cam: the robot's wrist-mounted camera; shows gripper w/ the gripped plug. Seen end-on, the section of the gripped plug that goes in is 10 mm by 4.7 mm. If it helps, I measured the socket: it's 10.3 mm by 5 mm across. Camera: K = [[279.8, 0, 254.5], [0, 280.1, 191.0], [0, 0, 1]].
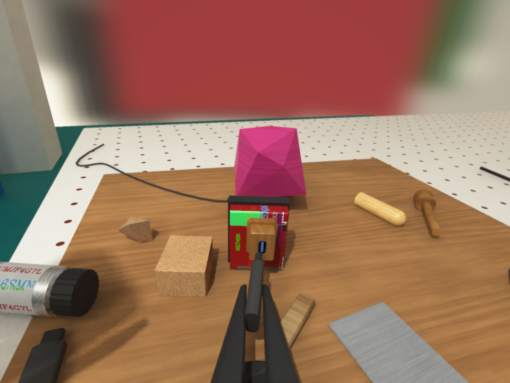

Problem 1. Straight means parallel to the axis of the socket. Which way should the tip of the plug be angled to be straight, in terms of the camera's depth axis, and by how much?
Away from the camera, 5°

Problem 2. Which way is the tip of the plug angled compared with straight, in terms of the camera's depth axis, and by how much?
Toward the camera, 5°

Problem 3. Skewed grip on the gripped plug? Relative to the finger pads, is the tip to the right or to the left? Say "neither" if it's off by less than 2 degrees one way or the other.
right

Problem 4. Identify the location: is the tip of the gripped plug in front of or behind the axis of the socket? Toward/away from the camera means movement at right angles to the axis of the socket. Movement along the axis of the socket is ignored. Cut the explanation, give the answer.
behind

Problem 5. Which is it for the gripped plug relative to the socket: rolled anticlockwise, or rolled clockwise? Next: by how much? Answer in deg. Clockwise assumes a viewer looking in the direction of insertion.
3 degrees anticlockwise

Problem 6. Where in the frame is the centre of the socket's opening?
[262, 247]

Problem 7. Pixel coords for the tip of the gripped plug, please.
[259, 258]

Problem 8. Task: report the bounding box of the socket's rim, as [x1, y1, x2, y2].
[258, 240, 266, 253]

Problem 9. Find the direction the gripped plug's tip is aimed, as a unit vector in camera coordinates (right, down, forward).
[0.09, -0.52, 0.85]

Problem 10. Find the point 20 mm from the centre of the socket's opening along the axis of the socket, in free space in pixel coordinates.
[263, 268]

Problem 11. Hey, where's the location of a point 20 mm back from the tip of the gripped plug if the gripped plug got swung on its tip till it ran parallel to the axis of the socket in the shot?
[260, 281]

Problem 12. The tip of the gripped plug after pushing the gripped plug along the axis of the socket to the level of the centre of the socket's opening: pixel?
[258, 252]

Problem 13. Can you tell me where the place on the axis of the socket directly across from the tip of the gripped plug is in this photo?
[262, 252]
